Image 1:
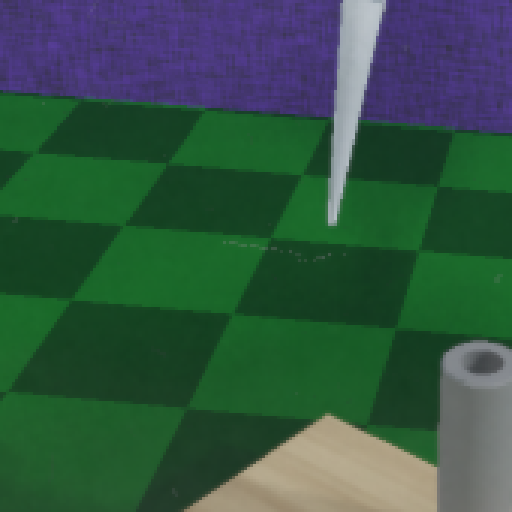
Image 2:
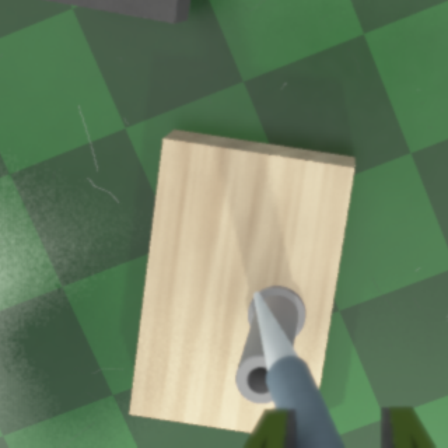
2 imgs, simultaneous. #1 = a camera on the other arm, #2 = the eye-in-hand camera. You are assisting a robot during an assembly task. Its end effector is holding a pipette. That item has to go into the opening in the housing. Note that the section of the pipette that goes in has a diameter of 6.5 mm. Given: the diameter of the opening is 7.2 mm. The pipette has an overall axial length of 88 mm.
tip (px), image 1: [331, 223]
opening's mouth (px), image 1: [481, 362]
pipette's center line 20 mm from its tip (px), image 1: [349, 101]
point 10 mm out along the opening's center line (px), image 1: [484, 308]
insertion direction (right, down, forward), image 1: [-0.05, 0.87, 0.49]
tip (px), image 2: [256, 294]
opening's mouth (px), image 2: [261, 380]
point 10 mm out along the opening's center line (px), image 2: [256, 402]
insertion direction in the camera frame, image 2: [0.01, -0.14, 0.99]
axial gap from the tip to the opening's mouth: 16.2 mm
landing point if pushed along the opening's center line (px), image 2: [265, 268]
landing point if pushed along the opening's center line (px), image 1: [332, 309]

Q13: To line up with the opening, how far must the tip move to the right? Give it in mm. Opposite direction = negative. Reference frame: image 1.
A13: 24.4

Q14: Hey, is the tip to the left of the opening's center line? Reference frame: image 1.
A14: yes

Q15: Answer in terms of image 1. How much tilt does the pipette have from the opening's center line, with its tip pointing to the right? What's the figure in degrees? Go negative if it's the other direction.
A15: -7.7

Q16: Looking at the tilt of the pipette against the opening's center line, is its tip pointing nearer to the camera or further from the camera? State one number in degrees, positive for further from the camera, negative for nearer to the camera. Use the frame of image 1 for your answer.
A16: -13.7

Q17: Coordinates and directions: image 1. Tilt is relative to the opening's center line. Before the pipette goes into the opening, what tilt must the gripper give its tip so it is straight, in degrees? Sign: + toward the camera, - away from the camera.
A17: -13.7°

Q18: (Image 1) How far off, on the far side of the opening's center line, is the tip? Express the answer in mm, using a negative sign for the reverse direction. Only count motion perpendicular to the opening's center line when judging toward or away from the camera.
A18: 15.4

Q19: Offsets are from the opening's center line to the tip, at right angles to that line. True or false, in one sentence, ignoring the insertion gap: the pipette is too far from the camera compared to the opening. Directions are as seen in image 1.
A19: True, it is too far from the camera.
